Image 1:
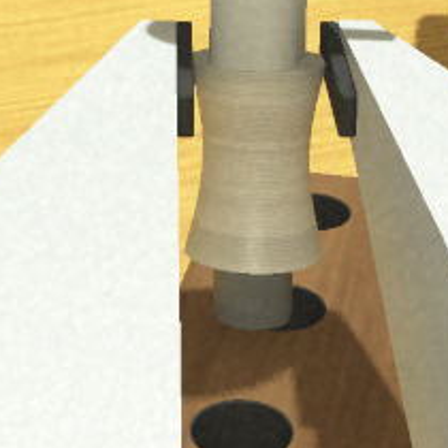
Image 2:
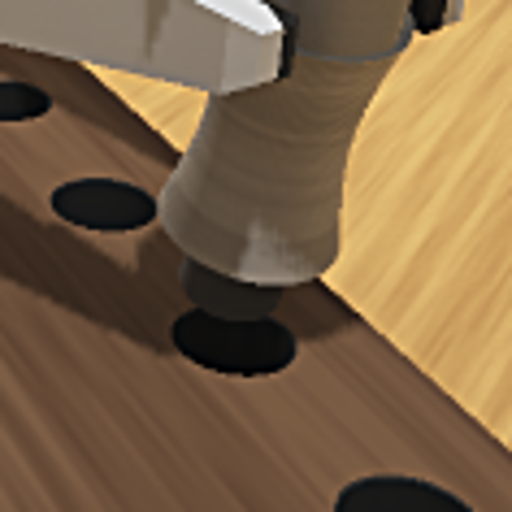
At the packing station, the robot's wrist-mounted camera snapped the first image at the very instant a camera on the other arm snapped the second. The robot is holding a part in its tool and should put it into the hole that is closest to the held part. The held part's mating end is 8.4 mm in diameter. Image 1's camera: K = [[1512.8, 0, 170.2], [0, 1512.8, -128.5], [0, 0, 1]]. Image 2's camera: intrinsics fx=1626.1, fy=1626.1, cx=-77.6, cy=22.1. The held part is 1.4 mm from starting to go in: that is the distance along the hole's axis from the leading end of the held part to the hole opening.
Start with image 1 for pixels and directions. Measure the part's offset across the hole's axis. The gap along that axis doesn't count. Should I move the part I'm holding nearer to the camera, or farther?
I should move it farther.
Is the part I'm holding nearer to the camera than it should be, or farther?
It's nearer than it should be.
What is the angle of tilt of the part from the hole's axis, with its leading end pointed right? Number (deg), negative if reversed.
0
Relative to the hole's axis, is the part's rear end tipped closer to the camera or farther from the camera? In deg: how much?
farther, 11°
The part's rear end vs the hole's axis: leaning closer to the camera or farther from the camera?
farther
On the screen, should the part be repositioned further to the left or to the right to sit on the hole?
It should be repositioned further to the right.
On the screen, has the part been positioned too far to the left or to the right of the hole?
It has been positioned too far to the left.
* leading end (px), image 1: [252, 315]
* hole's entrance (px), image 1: [280, 306]
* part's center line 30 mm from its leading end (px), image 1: [258, 38]
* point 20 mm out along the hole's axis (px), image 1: [284, 138]
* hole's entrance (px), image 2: [234, 339]
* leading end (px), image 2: [229, 288]
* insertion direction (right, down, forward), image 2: [-0.03, 0.92, 0.39]
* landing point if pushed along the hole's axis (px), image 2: [227, 302]
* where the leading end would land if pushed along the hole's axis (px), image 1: [251, 327]
